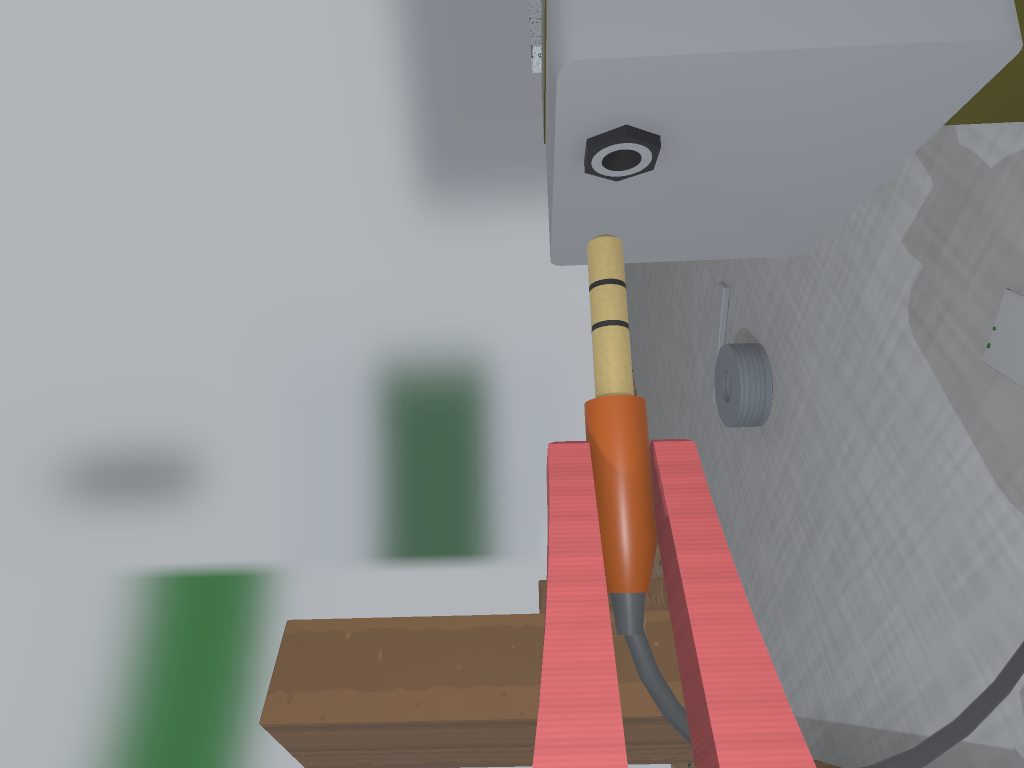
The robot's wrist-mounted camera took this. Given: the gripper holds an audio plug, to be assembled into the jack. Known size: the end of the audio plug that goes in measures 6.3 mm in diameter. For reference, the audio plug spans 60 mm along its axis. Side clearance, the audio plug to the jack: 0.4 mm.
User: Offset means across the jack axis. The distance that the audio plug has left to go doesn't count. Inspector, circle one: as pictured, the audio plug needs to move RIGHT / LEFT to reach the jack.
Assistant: Right
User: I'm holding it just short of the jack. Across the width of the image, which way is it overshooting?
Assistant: To the left.
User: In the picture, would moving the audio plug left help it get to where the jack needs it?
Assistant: No
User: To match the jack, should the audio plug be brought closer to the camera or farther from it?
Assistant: Closer
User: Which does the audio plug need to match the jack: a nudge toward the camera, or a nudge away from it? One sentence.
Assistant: It needs a nudge toward the camera.
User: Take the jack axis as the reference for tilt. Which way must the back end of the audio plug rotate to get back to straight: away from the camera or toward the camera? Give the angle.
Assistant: Away from the camera, 5°
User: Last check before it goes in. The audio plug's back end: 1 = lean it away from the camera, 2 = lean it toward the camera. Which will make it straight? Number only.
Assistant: 1
